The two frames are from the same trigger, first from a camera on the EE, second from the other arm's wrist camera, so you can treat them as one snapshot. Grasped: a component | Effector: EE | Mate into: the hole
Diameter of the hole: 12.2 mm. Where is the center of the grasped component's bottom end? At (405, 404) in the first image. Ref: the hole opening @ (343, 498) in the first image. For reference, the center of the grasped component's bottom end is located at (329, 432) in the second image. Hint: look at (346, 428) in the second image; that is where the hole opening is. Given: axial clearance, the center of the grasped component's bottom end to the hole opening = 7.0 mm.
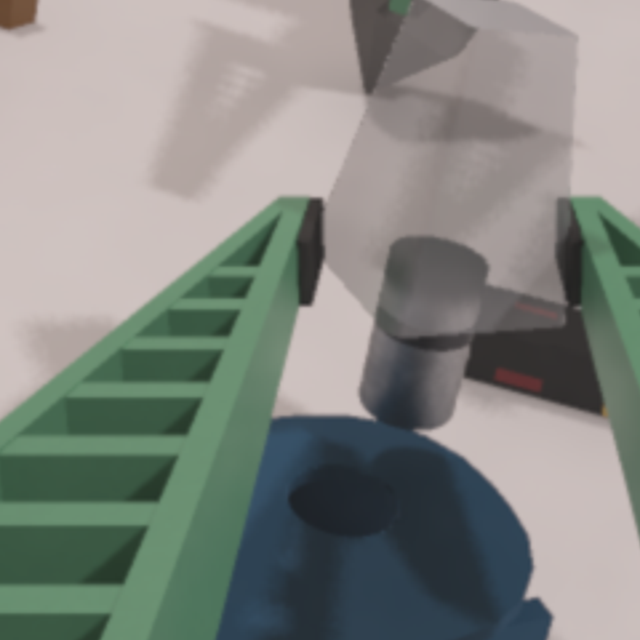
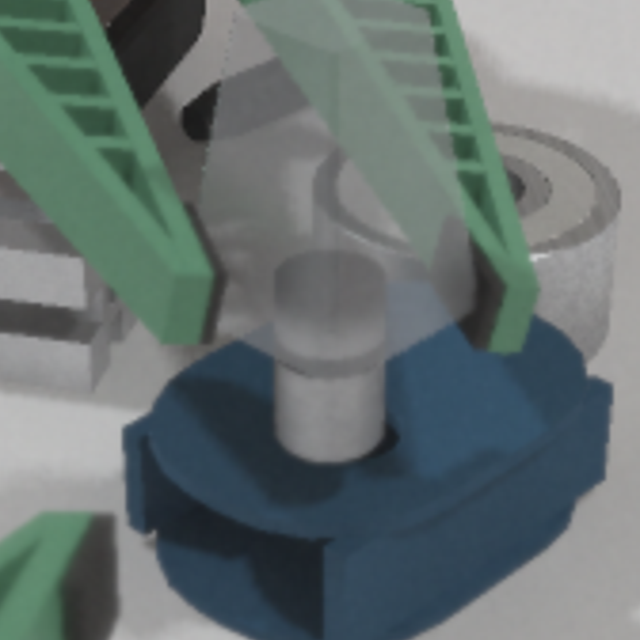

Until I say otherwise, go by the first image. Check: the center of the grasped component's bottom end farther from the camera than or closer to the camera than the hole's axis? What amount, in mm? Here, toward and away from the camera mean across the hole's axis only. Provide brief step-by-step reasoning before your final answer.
The first image: tip at (405, 404), hole at (343, 498)
The second image: tip at (329, 432), hole at (346, 428)
Let g be the gap along the axis, d the offset away from the first image's camera, and s the offset to the right in the first image
s ≈ 4.5 mm
In the first image it looks 11.5 mm out along the axis: 0.82 g + 0.57 d - 0.01 s = 11.5
In the second image it looks -0.5 mm out along the axis: 0.83 g - 0.55 d - 0.14 s = -0.5
Solving: g = 7.0 mm, d = 10.3 mm
Answer: Farther, 10.3 mm
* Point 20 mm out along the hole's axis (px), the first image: (378, 336)
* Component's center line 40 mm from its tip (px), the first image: (481, 76)
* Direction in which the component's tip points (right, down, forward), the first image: [-0.21, 0.93, 0.29]
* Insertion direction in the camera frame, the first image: [-0.21, 0.93, 0.29]
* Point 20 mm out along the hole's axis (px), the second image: (348, 272)
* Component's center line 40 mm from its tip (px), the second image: (331, 81)
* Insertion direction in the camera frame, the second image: [-0.03, 0.84, 0.54]
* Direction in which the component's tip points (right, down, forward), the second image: [-0.03, 0.84, 0.54]
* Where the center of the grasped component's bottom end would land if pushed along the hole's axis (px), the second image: (329, 486)
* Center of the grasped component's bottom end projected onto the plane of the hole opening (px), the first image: (393, 456)
